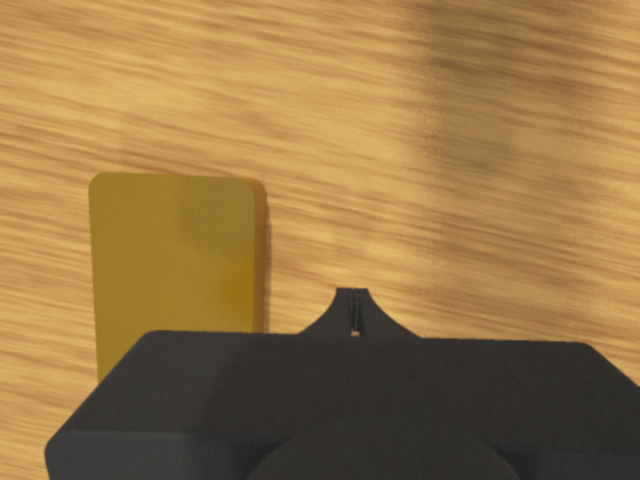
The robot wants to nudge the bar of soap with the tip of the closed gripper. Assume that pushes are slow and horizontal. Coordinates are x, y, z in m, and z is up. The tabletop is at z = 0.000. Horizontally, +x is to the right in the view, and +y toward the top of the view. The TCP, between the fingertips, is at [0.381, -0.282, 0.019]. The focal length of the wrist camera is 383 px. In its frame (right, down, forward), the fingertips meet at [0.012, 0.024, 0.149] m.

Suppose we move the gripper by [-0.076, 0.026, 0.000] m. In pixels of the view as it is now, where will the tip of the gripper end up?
[154, 234]

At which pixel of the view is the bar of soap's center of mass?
[186, 290]

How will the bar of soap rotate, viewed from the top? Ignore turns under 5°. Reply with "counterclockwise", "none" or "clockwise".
counterclockwise

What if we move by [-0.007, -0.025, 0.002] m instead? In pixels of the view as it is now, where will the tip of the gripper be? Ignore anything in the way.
[332, 363]

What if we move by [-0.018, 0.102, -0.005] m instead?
[303, 25]
